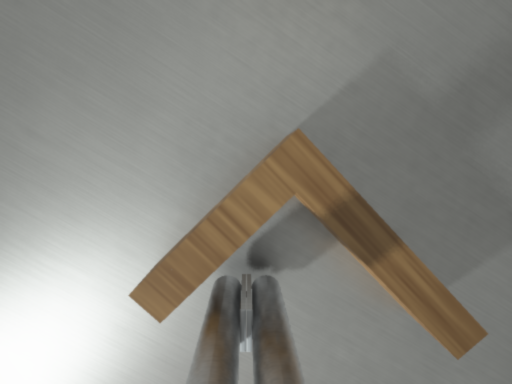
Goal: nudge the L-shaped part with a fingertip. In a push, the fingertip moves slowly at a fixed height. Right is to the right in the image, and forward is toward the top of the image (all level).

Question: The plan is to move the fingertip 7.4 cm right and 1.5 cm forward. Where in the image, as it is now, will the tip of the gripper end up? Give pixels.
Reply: [411, 257]

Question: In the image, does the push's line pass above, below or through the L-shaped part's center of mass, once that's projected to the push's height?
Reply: Below it

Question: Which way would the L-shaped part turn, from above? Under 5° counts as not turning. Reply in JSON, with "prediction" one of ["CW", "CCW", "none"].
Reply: {"prediction": "CCW"}
